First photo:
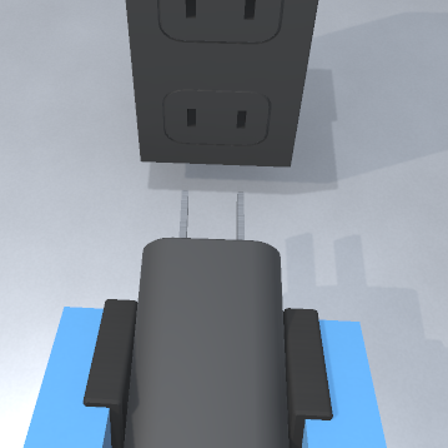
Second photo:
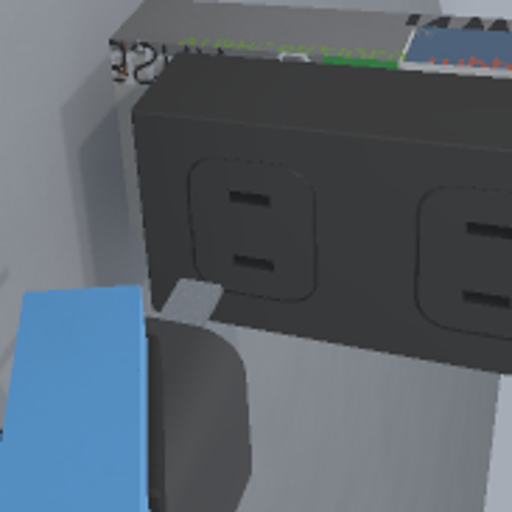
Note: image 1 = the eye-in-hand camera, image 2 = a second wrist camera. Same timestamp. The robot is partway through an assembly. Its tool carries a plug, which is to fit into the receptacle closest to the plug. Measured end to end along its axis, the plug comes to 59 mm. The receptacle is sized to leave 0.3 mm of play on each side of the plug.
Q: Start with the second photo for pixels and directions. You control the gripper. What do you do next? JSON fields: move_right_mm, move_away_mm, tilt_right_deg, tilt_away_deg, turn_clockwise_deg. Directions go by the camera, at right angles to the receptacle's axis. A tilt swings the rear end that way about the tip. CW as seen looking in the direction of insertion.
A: {"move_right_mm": 0.0, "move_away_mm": 0.2, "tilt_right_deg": 0, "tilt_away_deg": 0, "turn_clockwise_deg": 0}
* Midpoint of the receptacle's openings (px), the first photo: (216, 118)
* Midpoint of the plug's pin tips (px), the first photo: (212, 197)
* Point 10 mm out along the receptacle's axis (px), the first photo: (215, 150)
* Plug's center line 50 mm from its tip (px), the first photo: (206, 422)
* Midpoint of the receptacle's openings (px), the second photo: (251, 231)
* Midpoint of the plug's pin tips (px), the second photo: (205, 318)
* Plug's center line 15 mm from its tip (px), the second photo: (169, 384)
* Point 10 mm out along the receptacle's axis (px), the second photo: (233, 266)
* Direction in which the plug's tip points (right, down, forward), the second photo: [0.42, -0.47, 0.78]
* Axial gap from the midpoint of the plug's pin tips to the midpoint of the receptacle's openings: 24 mm
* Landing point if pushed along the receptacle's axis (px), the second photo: (251, 230)
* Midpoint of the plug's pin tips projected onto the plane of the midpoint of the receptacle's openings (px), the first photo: (215, 118)
